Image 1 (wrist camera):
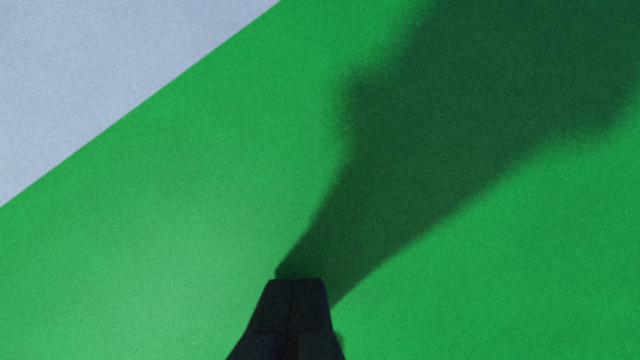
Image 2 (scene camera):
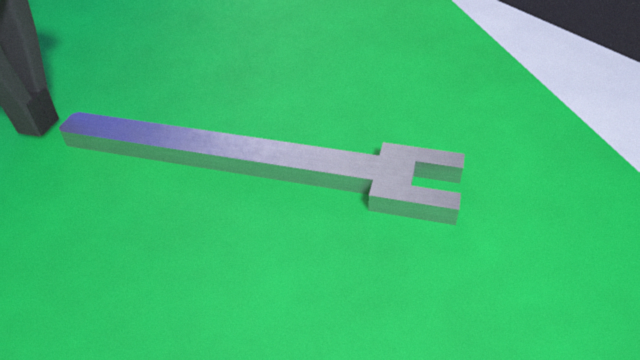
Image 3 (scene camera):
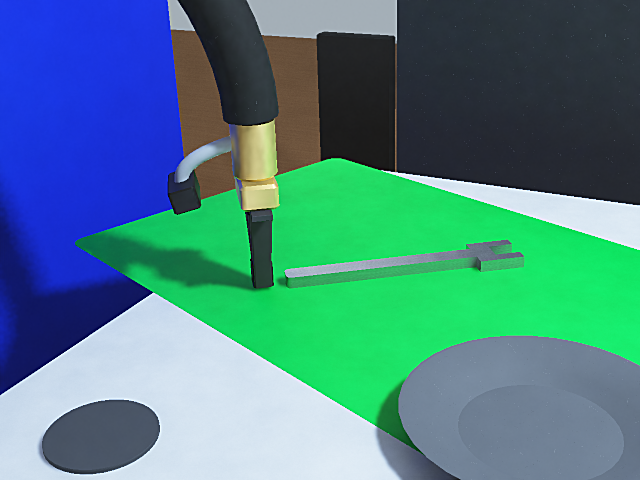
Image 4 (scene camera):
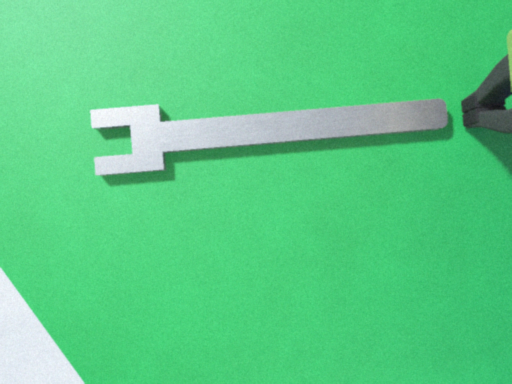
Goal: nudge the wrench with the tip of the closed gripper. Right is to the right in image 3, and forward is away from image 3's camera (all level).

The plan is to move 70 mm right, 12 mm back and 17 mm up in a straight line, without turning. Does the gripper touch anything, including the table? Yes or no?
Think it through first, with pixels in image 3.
Path of the gripper's tip: (262, 283) to (330, 271)
Height above the table: 4 mm to 21 mm
After 15 mm, a finger hits the wrench at (285, 274).
Answer: Yes
